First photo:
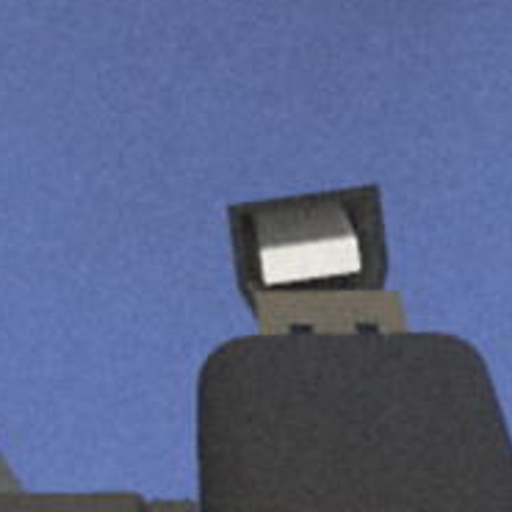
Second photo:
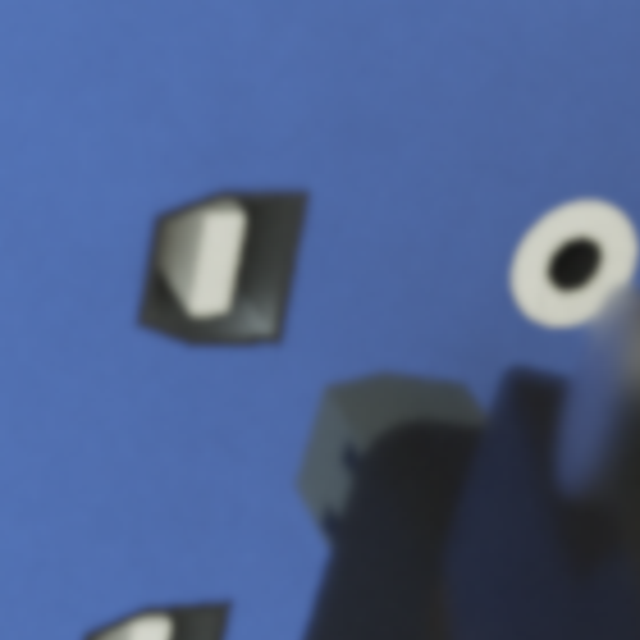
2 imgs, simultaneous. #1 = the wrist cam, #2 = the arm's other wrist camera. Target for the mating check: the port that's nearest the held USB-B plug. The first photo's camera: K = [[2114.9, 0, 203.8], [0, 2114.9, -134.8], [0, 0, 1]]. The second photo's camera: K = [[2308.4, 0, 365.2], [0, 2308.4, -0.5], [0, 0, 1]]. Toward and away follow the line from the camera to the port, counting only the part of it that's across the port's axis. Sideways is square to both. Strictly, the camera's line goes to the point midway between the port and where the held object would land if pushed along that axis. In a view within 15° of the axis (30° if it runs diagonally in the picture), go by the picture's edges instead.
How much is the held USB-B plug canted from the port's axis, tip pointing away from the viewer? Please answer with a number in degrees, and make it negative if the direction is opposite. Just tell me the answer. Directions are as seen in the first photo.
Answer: -6
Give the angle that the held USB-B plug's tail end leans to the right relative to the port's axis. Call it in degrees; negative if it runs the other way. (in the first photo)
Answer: -4
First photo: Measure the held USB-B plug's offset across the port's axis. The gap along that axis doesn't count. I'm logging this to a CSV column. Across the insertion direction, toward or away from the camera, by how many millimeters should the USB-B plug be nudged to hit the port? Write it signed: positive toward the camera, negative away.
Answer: -0.9
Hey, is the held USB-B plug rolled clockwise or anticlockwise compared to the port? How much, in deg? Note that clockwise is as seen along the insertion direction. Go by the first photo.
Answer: clockwise, 7°
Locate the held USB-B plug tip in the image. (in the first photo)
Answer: x=327, y=350
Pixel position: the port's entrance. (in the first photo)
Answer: x=311, y=264
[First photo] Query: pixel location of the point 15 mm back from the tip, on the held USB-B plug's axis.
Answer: x=347, y=474
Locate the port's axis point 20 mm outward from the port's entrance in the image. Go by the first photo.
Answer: x=343, y=355
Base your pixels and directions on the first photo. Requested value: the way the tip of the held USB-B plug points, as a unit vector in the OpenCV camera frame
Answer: [-0.01, -0.19, 0.98]
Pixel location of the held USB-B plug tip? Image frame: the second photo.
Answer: x=374, y=441
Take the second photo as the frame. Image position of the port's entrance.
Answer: x=221, y=269
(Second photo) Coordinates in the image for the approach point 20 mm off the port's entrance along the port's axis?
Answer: x=352, y=449
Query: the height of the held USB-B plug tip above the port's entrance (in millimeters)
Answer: 20.9 mm
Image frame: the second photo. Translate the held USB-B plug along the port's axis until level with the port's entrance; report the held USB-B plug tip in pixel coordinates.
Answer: x=235, y=255
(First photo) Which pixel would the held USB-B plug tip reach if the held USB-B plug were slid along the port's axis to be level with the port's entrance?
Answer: x=296, y=255
